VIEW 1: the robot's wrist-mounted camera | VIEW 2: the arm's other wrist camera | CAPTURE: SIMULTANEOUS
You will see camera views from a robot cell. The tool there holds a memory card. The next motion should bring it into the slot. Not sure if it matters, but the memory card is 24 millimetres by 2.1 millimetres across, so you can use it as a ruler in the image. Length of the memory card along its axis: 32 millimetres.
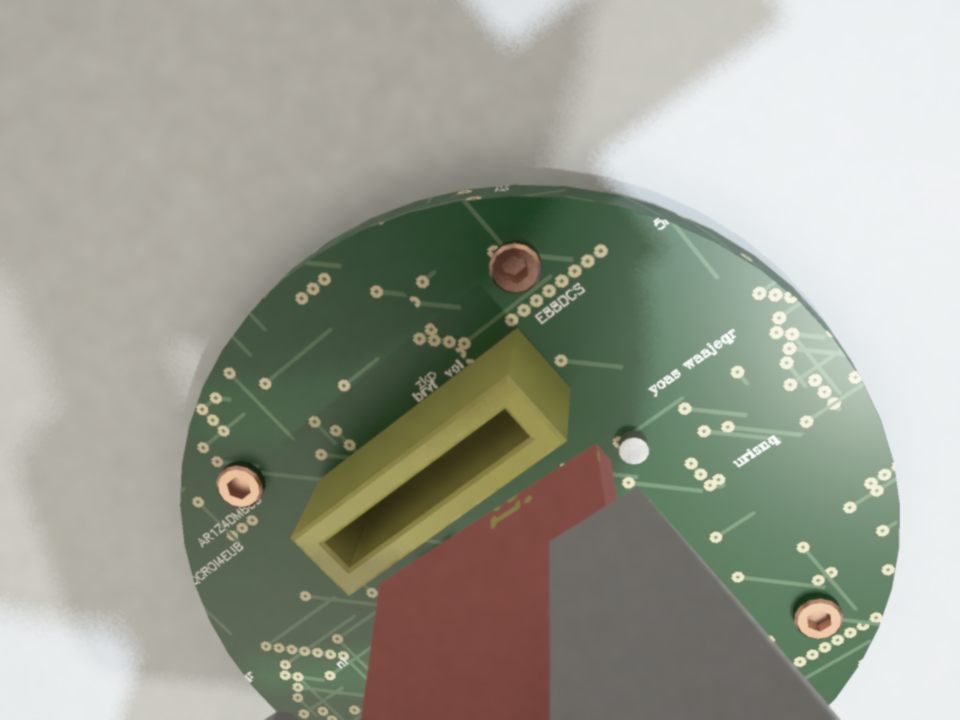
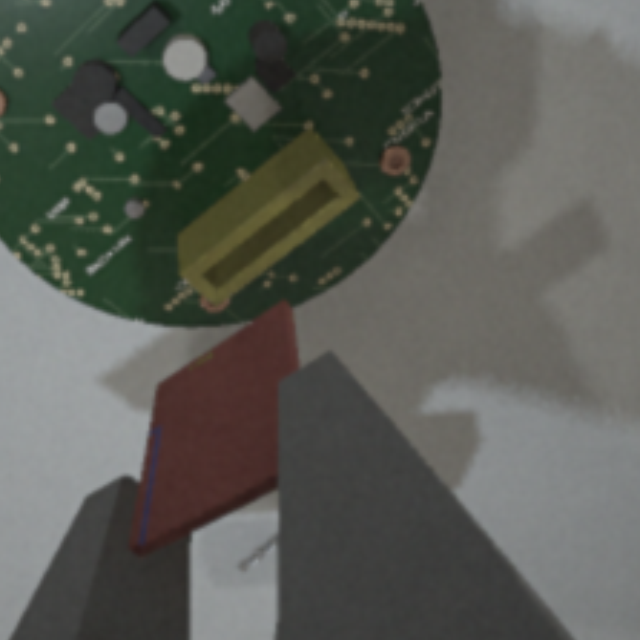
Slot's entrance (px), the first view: [423, 492]
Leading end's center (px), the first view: [491, 522]
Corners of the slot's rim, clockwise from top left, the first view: [323, 544], [504, 409], [530, 438], [348, 569]
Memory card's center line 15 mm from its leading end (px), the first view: [491, 641]
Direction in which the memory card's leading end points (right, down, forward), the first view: [0.01, -0.47, 0.88]
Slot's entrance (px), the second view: [268, 237]
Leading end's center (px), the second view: [222, 348]
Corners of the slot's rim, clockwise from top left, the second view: [201, 276], [323, 180], [339, 197], [217, 291]
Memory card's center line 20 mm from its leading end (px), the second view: [217, 441]
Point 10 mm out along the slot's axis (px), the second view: [276, 271]
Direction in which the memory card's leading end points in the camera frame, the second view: [0.01, -0.47, 0.88]
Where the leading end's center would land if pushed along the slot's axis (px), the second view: [215, 278]
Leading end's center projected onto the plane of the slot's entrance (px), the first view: [507, 432]
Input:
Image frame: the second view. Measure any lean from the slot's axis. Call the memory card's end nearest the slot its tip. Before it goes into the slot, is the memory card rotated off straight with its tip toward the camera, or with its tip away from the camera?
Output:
It's rotated with its tip away from the camera.
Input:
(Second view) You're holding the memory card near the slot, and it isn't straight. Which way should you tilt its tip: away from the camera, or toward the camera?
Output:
toward
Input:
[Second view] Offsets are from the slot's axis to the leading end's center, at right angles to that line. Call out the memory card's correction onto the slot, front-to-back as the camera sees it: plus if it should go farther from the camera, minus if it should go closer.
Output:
-6 mm
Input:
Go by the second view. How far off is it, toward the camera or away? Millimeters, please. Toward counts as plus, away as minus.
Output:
-6 mm
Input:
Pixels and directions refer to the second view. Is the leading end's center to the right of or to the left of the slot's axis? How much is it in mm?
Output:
10 mm left
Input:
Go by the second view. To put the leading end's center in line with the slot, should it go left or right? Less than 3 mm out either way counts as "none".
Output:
Right
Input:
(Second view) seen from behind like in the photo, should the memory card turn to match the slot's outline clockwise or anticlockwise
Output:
anticlockwise
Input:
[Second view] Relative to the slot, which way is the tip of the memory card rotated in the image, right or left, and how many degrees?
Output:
Right, 4 degrees
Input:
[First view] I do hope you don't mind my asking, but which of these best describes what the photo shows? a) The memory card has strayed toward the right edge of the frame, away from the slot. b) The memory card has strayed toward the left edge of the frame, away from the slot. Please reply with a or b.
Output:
a
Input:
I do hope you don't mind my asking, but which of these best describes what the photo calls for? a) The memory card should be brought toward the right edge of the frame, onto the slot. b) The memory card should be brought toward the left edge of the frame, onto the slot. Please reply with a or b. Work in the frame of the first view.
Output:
b
